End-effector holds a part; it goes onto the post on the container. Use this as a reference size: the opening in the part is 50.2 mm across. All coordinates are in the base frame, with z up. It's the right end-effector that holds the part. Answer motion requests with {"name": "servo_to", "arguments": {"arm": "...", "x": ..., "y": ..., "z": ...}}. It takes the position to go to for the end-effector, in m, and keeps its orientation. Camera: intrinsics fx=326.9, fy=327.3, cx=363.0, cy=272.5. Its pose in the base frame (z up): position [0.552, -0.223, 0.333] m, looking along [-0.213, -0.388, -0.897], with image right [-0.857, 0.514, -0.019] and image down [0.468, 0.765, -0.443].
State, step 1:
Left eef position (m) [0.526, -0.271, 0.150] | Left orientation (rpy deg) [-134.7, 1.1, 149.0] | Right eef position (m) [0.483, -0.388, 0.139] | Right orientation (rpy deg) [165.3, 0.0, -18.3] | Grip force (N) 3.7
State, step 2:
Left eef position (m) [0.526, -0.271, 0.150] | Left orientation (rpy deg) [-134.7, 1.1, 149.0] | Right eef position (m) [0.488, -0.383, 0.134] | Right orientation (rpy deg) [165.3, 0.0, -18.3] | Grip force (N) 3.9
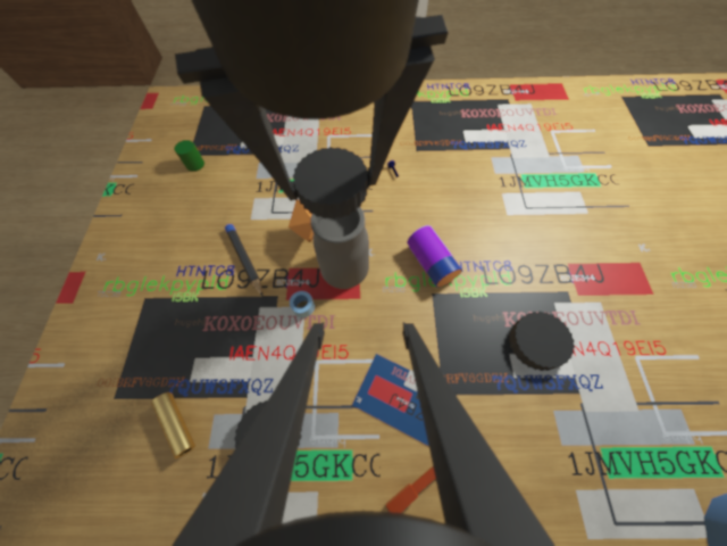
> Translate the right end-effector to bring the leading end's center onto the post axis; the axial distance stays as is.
{"name": "servo_to", "arguments": {"arm": "right", "x": 0.488, "y": -0.383, "z": 0.134}}
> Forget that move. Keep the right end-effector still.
{"name": "servo_to", "arguments": {"arm": "right", "x": 0.488, "y": -0.383, "z": 0.134}}
